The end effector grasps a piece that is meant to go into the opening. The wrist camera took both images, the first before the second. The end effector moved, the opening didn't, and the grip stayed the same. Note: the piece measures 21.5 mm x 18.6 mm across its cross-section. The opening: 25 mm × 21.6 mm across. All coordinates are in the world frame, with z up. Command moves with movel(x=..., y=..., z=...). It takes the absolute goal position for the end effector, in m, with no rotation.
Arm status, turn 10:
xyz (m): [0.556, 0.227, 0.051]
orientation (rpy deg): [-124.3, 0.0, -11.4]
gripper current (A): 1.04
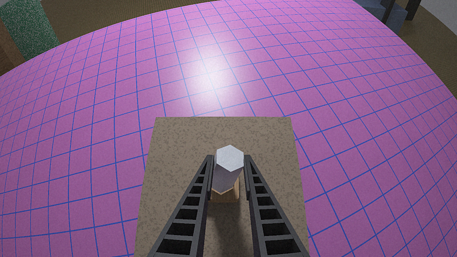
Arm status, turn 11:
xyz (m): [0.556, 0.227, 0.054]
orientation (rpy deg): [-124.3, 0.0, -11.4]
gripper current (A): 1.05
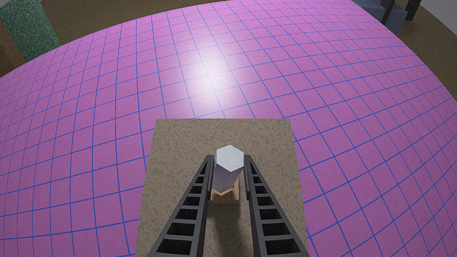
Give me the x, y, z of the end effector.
[0.556, 0.227, 0.054]
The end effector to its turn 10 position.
movel(x=0.556, y=0.227, z=0.051)
